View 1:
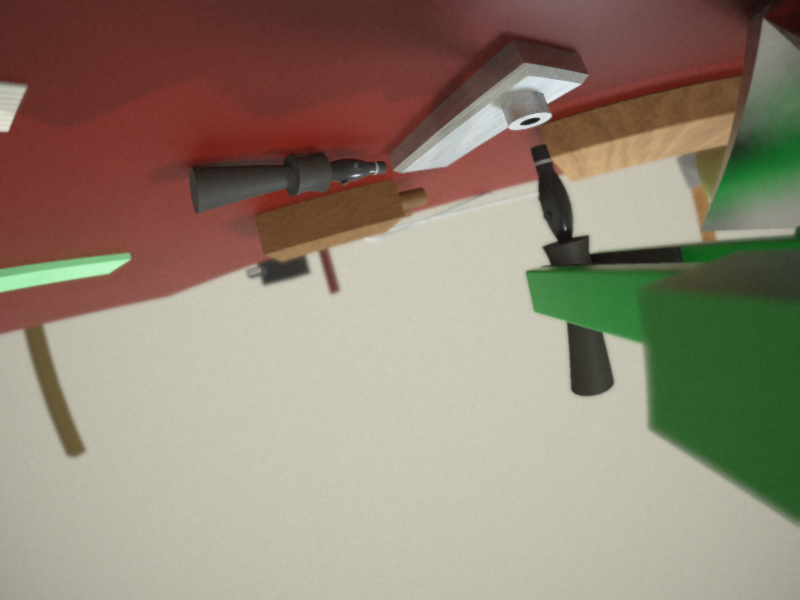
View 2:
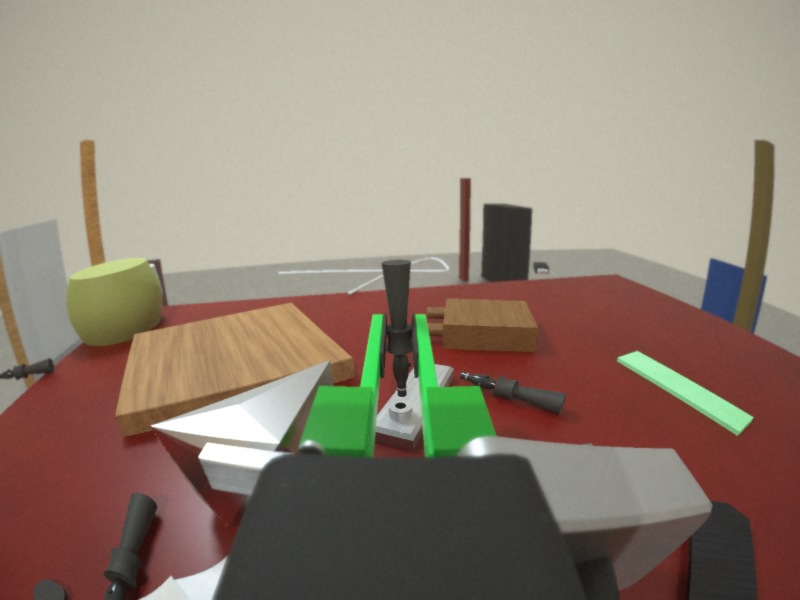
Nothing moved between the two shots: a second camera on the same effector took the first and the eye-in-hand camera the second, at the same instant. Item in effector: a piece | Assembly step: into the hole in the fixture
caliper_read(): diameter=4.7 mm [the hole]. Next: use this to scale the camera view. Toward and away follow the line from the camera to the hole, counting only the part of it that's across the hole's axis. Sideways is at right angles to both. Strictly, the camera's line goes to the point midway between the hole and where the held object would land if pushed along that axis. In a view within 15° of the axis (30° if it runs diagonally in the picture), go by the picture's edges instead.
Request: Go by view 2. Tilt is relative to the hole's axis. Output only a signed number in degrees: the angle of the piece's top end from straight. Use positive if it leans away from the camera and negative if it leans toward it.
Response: 2
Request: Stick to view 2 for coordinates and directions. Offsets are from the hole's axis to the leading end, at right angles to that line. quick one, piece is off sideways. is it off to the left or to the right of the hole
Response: to the right
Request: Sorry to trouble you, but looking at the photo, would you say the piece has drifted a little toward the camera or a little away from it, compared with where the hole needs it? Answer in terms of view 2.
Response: toward
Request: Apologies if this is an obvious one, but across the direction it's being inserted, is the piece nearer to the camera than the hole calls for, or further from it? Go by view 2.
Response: nearer
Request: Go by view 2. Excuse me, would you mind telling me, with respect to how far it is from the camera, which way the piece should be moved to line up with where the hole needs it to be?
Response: Farther from the camera
